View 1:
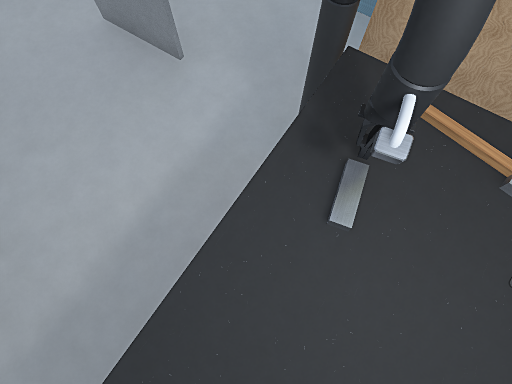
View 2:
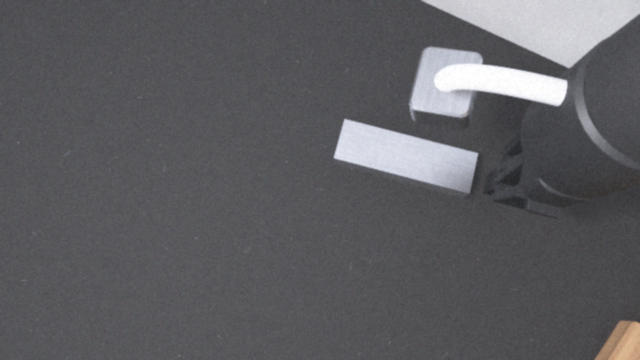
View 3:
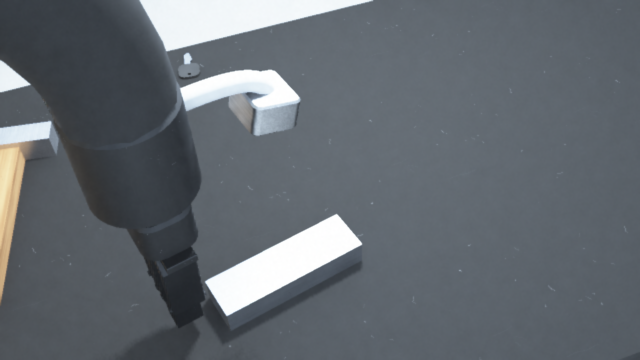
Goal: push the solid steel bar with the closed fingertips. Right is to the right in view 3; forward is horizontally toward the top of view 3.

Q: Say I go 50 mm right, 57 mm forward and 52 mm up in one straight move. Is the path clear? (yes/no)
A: yes
